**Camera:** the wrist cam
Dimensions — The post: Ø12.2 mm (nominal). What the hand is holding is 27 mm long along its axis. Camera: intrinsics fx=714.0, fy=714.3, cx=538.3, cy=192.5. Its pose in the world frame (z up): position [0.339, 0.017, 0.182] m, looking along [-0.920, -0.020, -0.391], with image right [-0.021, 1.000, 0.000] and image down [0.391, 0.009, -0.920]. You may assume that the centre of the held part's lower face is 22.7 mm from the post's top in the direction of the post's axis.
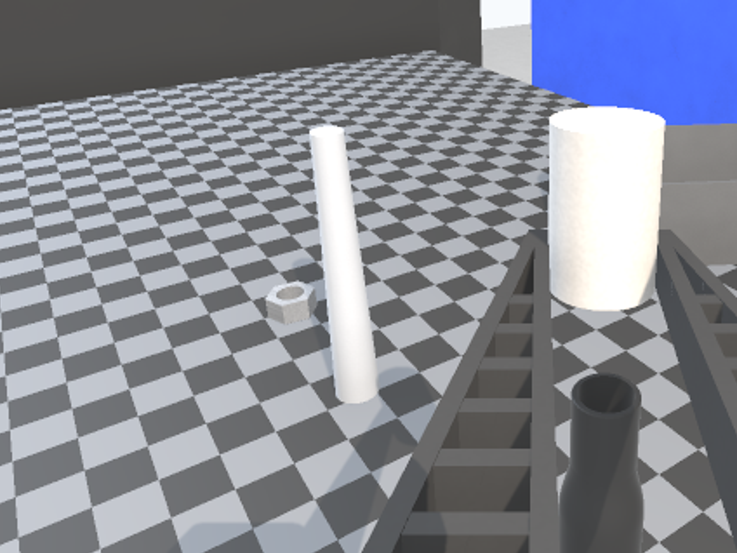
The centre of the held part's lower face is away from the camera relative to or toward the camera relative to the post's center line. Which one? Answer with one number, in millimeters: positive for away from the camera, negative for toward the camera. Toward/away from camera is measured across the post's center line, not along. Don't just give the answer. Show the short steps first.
Leading end at [601, 286], post at [606, 393]
Gap along the axis ≈ 22.7 mm
Pushed straight on, it lands at [596, 401]
Its miss has a component of 8.6 px toward the camera
Scale that way ≈ 3.78 px/mm
Offset = 8.6 / 3.78 = 2.3 mm
So: -2.3
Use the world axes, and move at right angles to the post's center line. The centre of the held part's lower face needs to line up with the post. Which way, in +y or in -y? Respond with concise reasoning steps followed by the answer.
Move right ≈ 1.6 mm, along [0.09, 1.00, 0.00]
Move away from the camera ≈ 2.3 mm, along [-1.00, 0.09, 0.00]
y: 1.6 × 1.0 + 2.3 × 0.09 = 1.8 mm
So: +y
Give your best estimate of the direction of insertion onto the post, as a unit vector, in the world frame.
[0.00, 0.00, -1.00]
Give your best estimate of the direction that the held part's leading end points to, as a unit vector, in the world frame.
[0.06, 0.00, -1.00]
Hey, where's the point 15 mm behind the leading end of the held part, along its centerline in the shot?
[604, 197]
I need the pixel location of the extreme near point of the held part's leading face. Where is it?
[599, 312]
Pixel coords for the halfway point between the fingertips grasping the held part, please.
[599, 248]
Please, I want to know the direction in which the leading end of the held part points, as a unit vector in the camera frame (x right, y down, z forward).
[0.00, 0.94, 0.34]
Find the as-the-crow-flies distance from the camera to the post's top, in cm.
12.9 cm
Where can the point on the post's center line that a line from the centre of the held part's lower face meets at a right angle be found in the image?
[611, 279]
